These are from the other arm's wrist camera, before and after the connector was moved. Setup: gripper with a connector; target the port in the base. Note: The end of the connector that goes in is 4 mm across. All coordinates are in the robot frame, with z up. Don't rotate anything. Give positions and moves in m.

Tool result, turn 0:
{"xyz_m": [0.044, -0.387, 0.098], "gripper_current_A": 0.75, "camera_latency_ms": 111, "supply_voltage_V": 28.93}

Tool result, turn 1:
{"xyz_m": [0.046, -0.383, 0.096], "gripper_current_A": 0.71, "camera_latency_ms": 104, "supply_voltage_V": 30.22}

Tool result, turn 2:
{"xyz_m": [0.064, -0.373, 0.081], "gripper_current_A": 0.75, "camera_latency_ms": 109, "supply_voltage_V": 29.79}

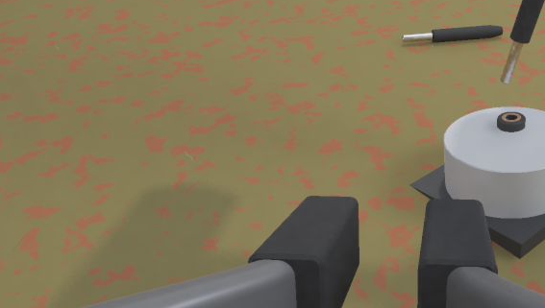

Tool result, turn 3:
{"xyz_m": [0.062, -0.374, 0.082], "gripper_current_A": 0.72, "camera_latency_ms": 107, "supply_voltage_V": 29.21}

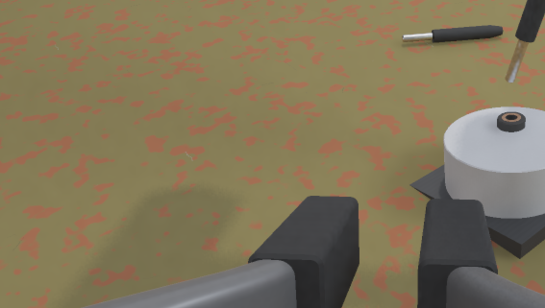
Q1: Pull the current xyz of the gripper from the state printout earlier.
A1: [0.062, -0.374, 0.082]
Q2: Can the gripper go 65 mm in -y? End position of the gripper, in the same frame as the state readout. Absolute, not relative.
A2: [0.062, -0.439, 0.082]
